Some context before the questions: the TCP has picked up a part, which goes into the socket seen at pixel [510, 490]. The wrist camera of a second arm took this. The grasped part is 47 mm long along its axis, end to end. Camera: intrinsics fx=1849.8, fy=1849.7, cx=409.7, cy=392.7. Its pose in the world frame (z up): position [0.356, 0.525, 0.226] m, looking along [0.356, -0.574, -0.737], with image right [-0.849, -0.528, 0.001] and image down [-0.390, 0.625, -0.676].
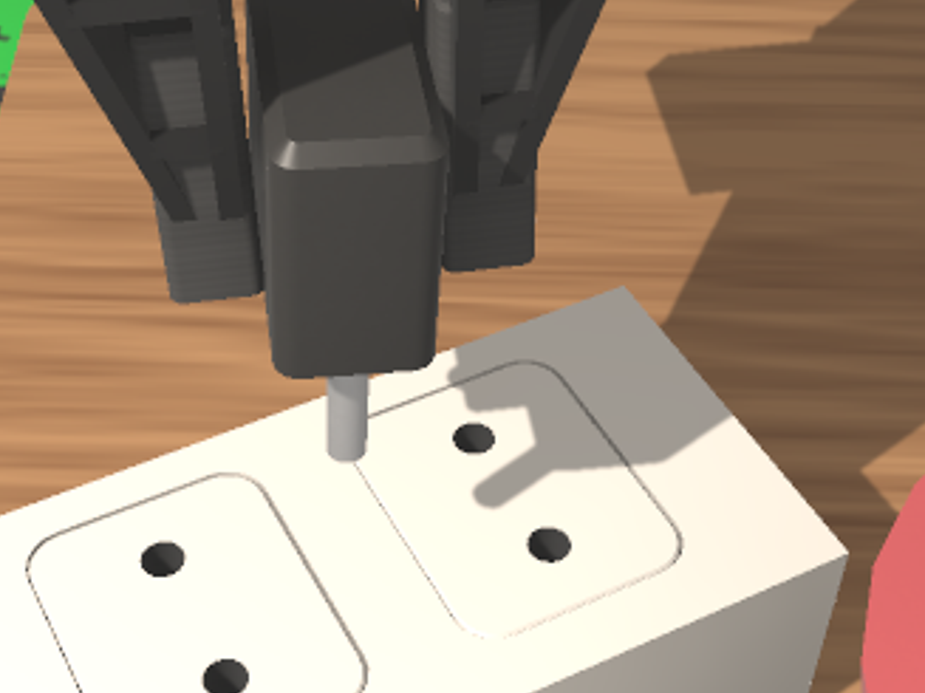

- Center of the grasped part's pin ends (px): [336, 387]
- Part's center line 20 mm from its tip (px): [338, 253]
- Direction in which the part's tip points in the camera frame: [-0.04, 0.69, 0.72]
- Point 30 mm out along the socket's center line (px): [521, 318]
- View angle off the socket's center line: 39.6 deg
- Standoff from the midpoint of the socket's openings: 25.0 mm
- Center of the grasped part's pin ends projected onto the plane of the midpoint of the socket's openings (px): [342, 527]
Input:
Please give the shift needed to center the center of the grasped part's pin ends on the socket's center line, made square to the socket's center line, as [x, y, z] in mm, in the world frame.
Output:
[-14.3, -15.9, 0.0]
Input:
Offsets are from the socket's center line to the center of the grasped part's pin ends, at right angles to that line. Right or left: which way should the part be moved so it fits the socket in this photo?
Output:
right
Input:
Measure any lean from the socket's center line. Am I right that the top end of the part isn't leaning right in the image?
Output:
No
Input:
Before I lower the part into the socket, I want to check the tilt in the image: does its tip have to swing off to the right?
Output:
Yes
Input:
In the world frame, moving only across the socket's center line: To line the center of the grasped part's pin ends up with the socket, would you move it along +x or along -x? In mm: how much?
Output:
14.3 mm -x
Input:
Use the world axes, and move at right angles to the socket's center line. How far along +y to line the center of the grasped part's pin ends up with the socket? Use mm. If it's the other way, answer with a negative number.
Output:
-15.9
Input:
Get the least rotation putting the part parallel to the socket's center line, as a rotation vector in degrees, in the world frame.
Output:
[-2, 1, 0]
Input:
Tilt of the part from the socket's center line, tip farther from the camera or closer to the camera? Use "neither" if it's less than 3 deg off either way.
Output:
neither
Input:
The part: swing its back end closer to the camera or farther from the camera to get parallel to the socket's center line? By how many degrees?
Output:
1.2 deg closer
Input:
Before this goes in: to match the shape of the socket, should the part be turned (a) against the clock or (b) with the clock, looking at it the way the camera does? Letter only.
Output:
a
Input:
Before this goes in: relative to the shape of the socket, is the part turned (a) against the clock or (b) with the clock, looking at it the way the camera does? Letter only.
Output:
b
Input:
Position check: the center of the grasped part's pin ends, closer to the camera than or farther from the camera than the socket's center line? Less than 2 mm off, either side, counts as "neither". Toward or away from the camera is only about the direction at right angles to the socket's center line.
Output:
Closer
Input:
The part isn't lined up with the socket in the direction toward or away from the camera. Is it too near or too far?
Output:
Too near
